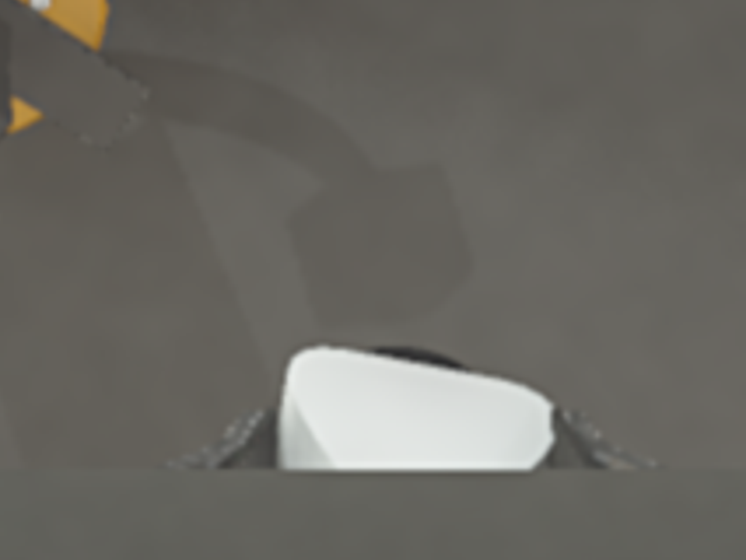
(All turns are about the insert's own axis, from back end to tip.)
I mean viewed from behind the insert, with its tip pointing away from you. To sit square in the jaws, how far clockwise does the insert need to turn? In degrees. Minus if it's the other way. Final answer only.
-11.1
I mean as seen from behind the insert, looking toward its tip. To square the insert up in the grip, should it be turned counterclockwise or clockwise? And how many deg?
11.1 deg counterclockwise
